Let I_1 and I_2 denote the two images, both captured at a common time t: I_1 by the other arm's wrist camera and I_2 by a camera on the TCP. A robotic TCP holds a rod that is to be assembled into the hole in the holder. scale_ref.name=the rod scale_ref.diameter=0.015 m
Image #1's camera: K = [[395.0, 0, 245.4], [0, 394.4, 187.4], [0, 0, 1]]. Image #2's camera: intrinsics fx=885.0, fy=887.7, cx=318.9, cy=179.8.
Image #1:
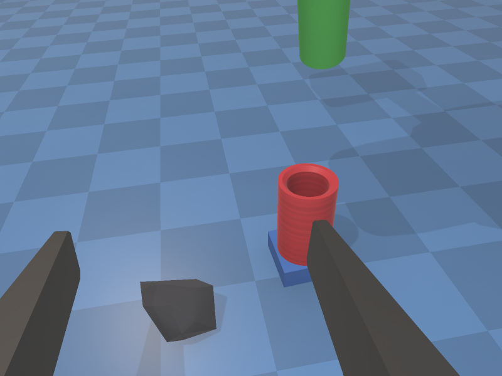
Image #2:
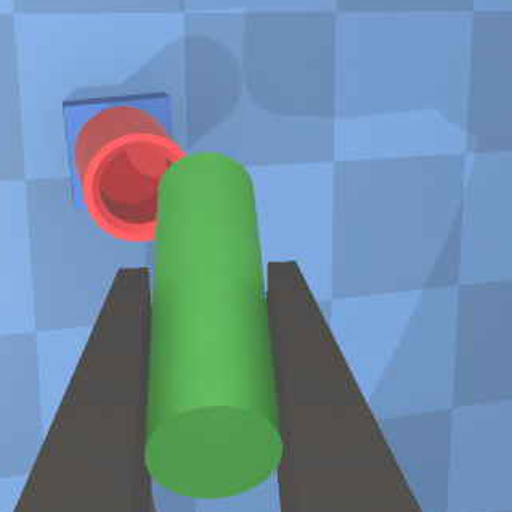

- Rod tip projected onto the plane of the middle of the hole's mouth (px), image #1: (313, 164)
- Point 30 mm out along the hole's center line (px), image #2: (162, 229)
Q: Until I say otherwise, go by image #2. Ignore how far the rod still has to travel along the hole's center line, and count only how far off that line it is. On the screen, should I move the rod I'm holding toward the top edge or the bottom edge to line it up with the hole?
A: bottom
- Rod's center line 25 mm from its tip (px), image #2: (209, 297)
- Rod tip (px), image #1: (322, 53)
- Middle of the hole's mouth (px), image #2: (140, 188)
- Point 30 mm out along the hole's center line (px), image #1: (313, 107)
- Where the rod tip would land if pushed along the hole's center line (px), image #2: (164, 139)
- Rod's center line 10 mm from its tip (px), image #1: (322, 27)
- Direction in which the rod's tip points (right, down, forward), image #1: [0.15, 0.51, 0.85]
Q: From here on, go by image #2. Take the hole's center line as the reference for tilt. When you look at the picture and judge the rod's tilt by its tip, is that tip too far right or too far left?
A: The tip is too far right.
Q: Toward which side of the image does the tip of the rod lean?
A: Right
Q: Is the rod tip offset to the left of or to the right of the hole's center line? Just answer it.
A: Right
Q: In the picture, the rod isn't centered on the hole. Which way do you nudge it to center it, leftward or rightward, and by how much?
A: Leftward, 5.2 mm
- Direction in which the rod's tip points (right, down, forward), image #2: [-0.12, -0.54, 0.83]
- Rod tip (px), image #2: (206, 193)
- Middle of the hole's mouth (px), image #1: (308, 180)
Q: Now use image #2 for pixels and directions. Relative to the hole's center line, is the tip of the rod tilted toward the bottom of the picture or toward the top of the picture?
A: Up
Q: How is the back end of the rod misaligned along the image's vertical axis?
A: Tilted down
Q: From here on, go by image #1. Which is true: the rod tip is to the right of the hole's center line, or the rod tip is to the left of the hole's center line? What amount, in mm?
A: Right, 1.5 mm
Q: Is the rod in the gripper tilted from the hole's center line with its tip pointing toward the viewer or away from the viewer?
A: Away
